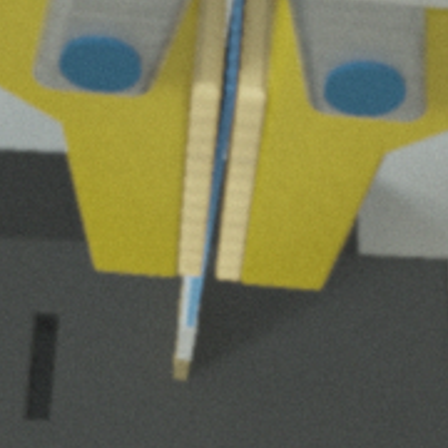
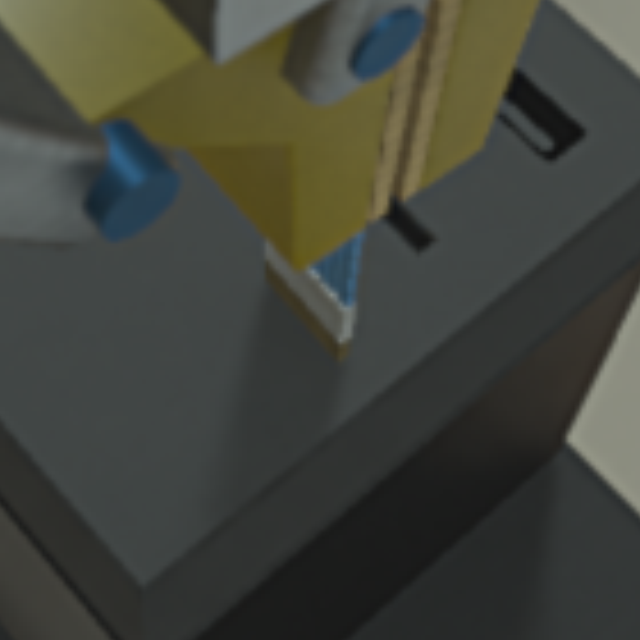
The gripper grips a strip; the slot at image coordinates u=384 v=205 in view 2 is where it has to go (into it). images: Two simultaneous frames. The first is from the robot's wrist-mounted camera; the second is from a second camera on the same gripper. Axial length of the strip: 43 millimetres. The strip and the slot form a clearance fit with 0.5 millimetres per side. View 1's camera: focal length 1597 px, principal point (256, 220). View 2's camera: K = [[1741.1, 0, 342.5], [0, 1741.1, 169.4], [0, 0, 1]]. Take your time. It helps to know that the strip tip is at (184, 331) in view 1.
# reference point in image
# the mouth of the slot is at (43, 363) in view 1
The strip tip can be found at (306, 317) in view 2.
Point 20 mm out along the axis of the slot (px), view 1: (34, 249)
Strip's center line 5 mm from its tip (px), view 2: (308, 290)
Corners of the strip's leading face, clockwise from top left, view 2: (265, 279), (275, 272), (348, 355), (338, 363)
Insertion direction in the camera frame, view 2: [-0.08, 0.52, 0.85]
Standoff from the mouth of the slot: 0 mm
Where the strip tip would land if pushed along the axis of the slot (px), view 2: (306, 318)
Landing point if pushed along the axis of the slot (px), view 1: (184, 331)
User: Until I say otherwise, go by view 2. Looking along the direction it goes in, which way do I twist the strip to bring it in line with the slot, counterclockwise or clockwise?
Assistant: Twist it 2.6° counterclockwise.
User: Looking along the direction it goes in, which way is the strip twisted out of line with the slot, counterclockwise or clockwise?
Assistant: It's twisted 2.6° clockwise out of line.
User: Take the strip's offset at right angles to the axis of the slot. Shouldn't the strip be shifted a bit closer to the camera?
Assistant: No
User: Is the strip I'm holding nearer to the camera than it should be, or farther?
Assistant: It's nearer than it should be.
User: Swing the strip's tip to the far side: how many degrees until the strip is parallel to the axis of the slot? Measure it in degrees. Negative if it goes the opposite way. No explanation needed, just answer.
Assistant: -1.8
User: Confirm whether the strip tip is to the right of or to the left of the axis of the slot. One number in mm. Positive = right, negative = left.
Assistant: -5
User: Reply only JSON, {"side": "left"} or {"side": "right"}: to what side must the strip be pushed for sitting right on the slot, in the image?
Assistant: {"side": "right"}
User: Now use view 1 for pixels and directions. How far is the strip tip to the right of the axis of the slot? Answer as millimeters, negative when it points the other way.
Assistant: 13
